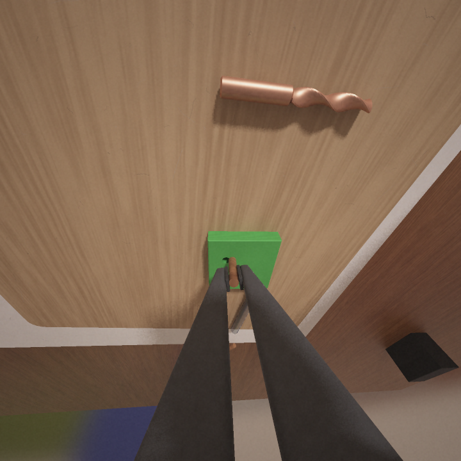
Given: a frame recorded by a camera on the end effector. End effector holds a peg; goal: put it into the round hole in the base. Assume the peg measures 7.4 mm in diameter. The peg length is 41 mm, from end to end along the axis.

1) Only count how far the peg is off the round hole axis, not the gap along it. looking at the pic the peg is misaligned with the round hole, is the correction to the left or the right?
to the left
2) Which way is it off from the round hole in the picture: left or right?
Right
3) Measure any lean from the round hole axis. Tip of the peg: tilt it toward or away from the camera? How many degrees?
Toward, 22°
